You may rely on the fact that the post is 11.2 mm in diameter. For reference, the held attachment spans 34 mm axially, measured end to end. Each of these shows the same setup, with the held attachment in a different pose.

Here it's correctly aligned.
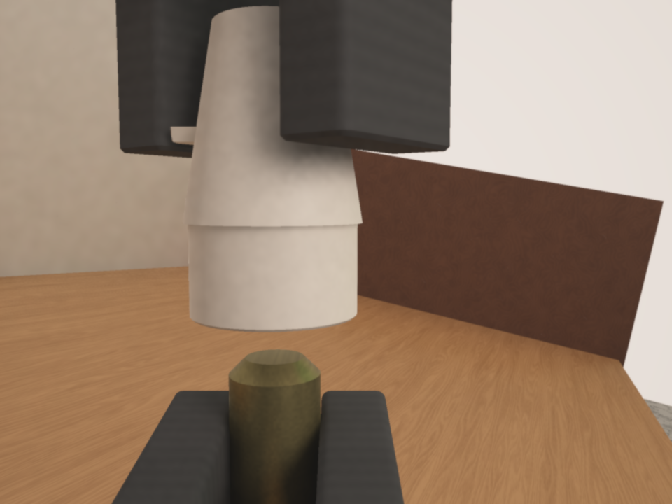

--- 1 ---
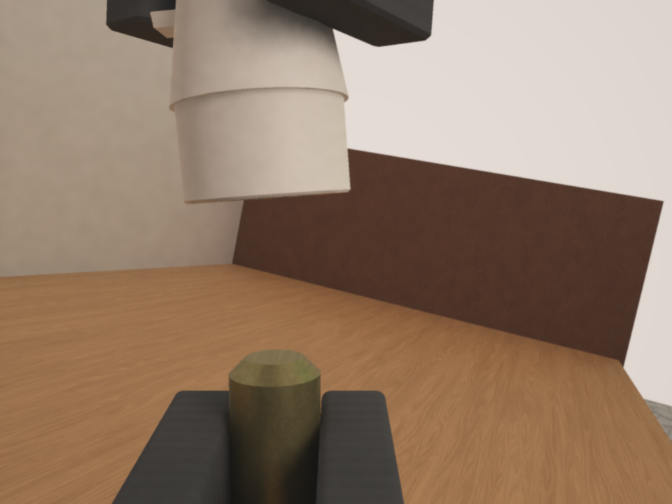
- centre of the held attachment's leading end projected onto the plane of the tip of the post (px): (269, 353)

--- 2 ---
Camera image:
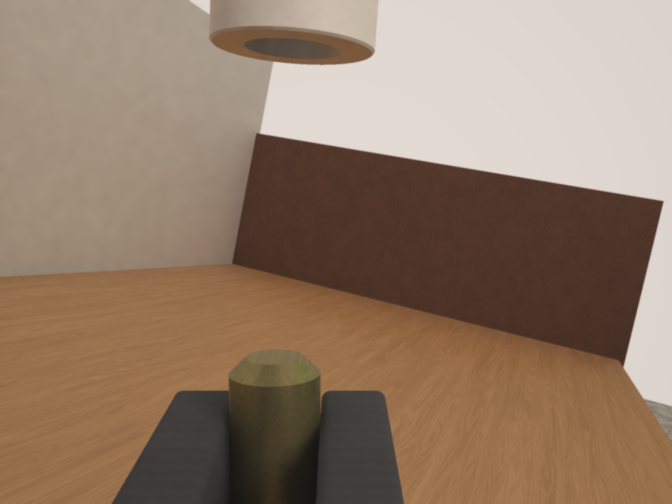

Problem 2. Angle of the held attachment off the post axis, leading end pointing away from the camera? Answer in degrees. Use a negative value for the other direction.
3
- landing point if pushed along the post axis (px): (294, 350)

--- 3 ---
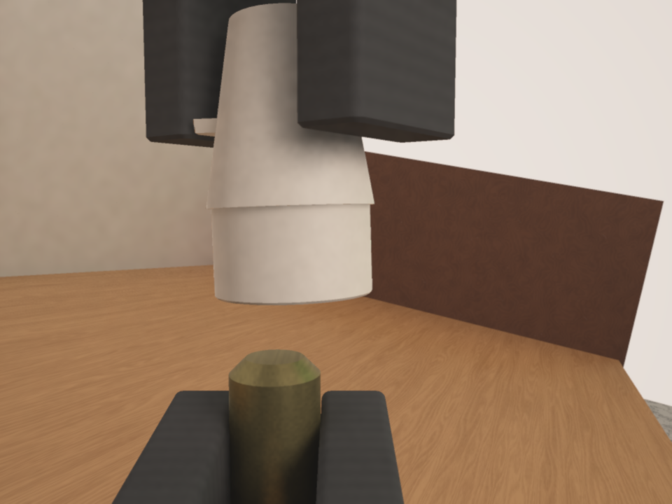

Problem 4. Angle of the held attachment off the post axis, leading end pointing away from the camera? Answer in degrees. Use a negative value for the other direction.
-1
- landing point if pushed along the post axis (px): (294, 347)

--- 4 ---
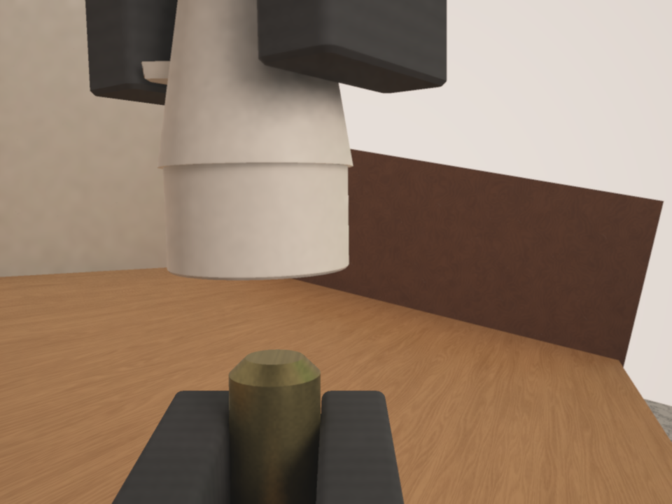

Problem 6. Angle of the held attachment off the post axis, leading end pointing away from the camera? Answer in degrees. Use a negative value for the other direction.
1
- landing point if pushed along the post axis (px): (260, 367)

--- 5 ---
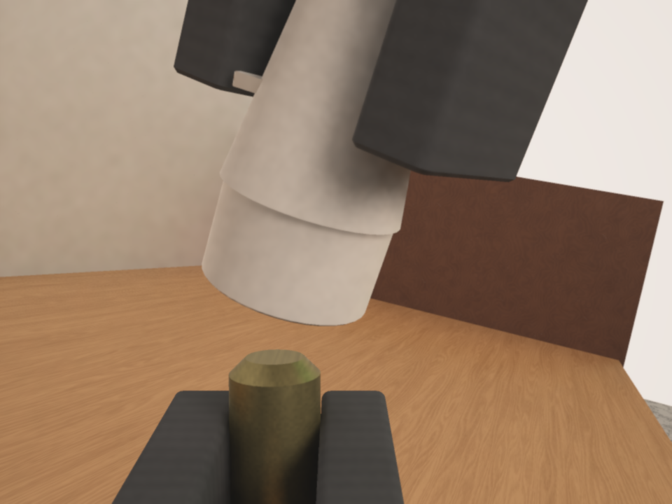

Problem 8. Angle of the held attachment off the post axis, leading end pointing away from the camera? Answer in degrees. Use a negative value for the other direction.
14
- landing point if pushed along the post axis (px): (285, 358)

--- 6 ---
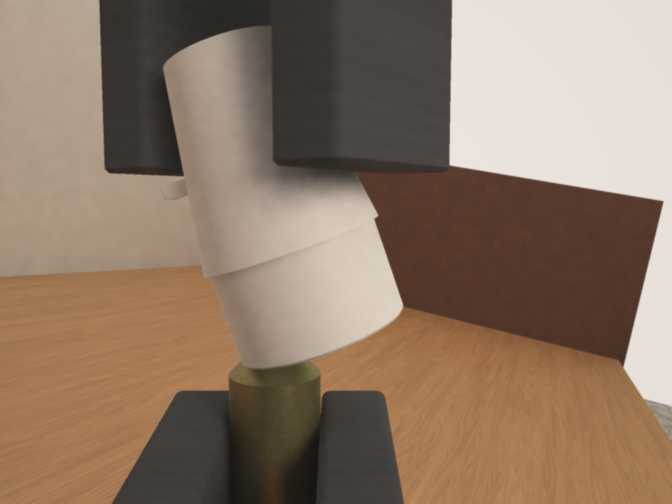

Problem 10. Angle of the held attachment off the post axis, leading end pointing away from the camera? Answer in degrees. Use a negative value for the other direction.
1
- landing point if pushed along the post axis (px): (323, 360)

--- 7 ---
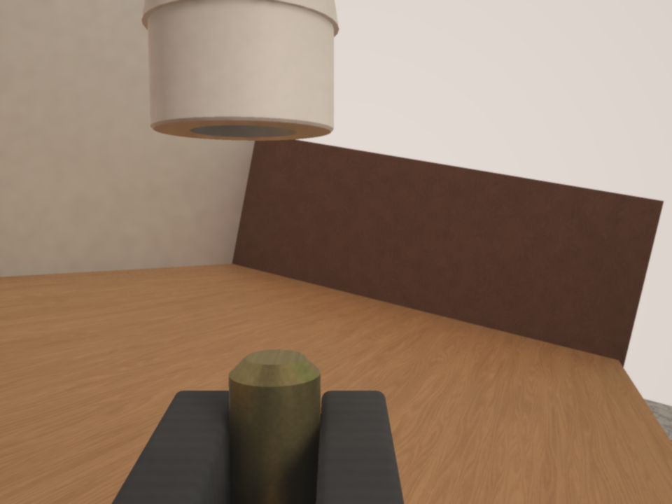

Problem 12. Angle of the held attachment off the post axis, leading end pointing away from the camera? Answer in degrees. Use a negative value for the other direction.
0
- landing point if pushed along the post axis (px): (246, 365)
